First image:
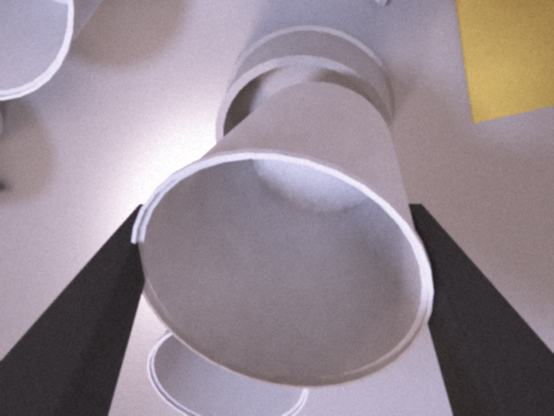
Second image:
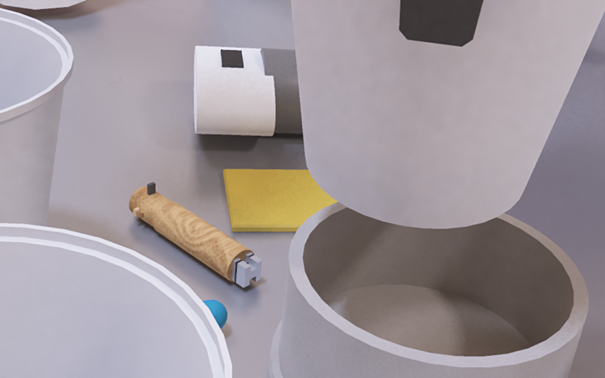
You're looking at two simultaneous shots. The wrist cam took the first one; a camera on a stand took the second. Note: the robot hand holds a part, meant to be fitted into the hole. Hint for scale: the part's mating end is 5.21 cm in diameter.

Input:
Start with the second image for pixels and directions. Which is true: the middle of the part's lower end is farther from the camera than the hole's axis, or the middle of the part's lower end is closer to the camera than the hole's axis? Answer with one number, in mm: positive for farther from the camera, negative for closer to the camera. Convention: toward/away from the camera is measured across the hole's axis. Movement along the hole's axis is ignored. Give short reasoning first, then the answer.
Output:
The second image: leading end at (414, 161), hole at (437, 267)
The first image: leading end at (318, 151), hole at (302, 142)
Let g be the gap along the axis, d the offset away from the second image's camera, and s the offset to the right in the second image
s ≈ -9.8 mm
In the second image it looks 23.4 mm out along the axis: 0.84 g + 0.55 d + 0.01 s = 23.4
In the first image it looks 6.1 mm across the axis (right is positive): 0.99 d + 0.1 s = 6.1
Solving: g = 23.3 mm, d = 7.2 mm
=> 7.2

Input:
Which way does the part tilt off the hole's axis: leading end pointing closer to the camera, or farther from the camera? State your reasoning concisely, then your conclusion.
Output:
If it were straight, the part would be seen about 63° from end-on
It's seen about 58° from end-on
Its tail end leans 63 - 58 = 5° closer to the camera, so its leading end points farther from the camera
=> Farther

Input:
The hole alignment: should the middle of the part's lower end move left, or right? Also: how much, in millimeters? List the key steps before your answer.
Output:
Leading end at (414, 161), hole at (437, 267)
Gap along the axis ≈ 23.5 mm
Pushed straight in, it lands at (400, 244)
Its miss has a component of 40.3 px left
Scale that way ≈ 4.12 px/mm
Offset = 40.3 / 4.12 = 9.8 mm
=> Right, 9.8 mm
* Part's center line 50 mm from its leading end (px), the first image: (291, 235)
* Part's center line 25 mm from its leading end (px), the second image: (430, 67)
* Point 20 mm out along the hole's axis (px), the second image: (451, 196)
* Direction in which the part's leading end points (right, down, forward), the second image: [-0.07, 0.82, 0.57]
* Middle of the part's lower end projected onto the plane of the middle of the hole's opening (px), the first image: (322, 122)
